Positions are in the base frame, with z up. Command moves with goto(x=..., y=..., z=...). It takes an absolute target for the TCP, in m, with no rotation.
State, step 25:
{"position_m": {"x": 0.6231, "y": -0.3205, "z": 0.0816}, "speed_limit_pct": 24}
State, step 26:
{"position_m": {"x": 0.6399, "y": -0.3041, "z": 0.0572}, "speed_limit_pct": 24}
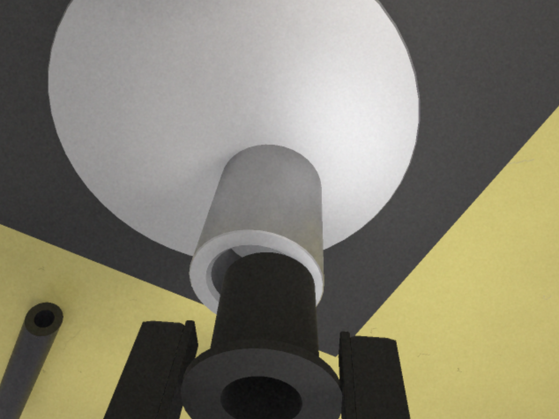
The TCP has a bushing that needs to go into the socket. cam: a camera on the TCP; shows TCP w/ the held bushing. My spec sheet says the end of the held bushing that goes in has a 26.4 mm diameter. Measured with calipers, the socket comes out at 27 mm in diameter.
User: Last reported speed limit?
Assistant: 24%

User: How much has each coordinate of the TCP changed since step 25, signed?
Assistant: {"x": 0.0168, "y": 0.0164, "z": -0.0244}

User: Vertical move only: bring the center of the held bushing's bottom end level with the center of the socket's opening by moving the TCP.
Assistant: goto(x=0.6399, y=-0.3041, z=0.0551)
